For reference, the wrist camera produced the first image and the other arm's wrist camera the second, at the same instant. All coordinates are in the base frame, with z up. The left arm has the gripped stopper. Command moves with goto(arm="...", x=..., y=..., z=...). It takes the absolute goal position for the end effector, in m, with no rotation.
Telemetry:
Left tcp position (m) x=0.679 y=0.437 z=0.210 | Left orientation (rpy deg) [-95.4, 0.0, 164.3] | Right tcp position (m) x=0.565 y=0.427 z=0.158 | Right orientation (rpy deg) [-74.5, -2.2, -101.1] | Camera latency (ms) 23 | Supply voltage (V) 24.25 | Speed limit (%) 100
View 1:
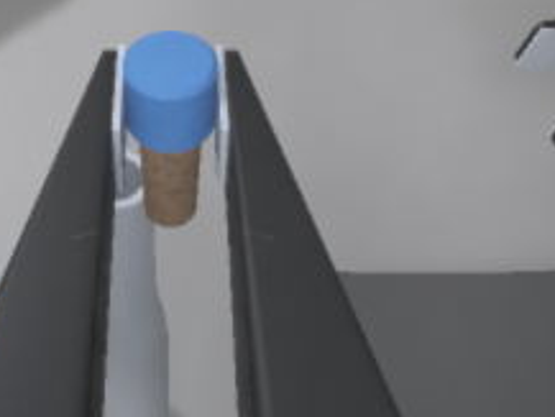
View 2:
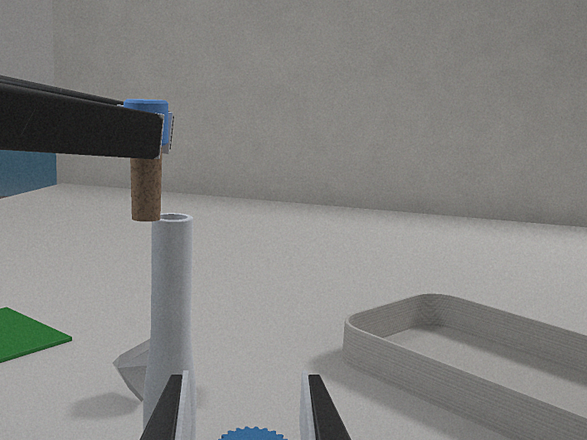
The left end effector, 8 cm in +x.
goto(arm="left", x=0.759, y=0.437, z=0.210)
